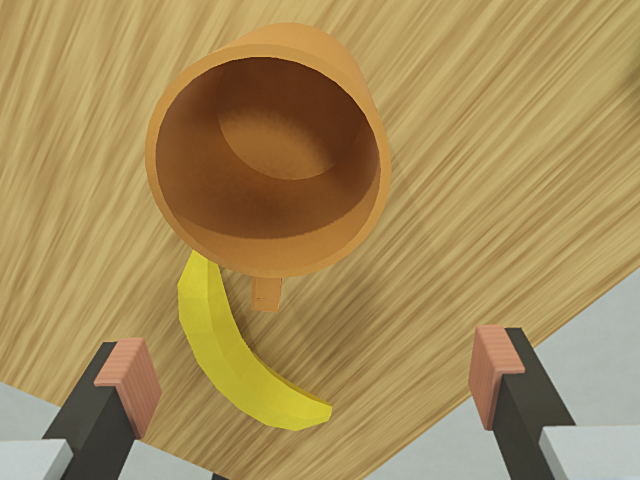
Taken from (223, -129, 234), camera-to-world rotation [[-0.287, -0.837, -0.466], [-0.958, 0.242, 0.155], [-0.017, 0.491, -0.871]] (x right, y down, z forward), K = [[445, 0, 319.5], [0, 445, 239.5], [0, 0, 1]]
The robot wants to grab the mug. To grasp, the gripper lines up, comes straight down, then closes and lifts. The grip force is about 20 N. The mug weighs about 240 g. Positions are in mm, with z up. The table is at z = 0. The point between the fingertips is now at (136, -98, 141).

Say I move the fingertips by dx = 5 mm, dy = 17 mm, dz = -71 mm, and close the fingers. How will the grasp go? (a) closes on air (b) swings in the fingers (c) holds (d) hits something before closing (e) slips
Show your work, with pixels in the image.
Open fingertips: (170, 244) and (381, 234)
Their height above the table: 71 mm
Way in: clear.
The fingers overlap it by 24 mm from their tips.
Width at the pads: 50 mm
Once gripped, the pads press on it head-on.
Weight: about 240 g
Center of mass: (282, 144), 30 mm horizontally from the middle of where it's gripped
The pads can hold that.
Answer: c
